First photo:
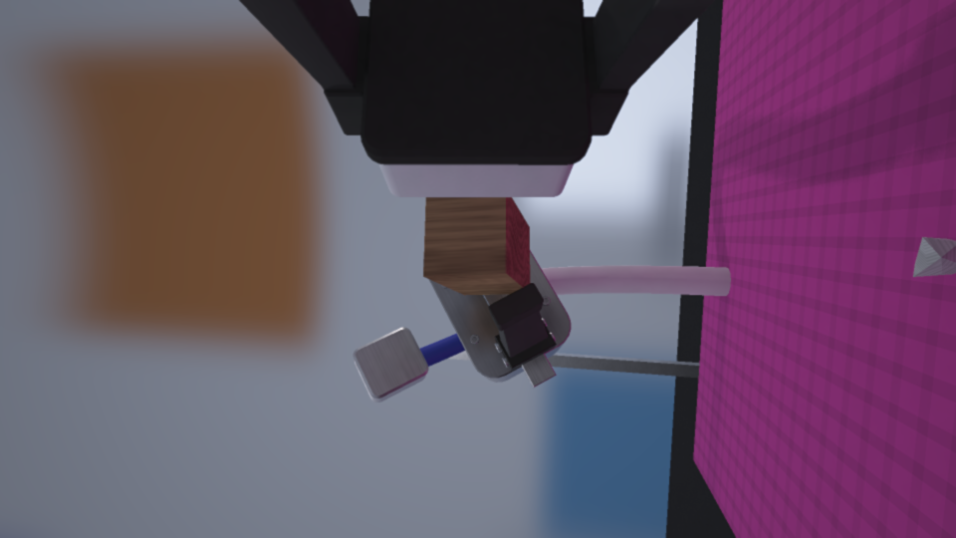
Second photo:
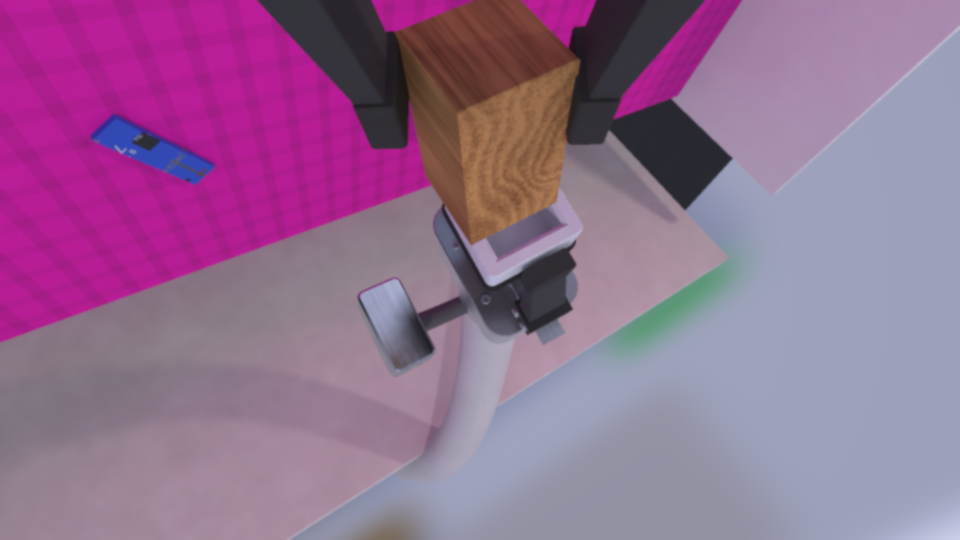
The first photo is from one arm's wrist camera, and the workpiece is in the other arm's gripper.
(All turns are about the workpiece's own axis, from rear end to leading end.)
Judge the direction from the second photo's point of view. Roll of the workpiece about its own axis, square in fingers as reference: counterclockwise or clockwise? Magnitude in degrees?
29° counterclockwise
